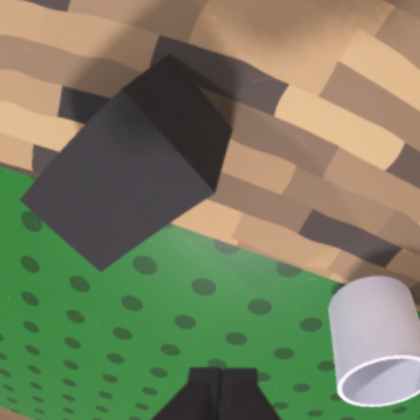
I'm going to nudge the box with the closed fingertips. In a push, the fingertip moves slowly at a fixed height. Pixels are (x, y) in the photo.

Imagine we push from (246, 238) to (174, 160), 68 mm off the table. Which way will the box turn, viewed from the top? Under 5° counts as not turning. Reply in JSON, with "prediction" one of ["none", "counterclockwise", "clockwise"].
{"prediction": "counterclockwise"}
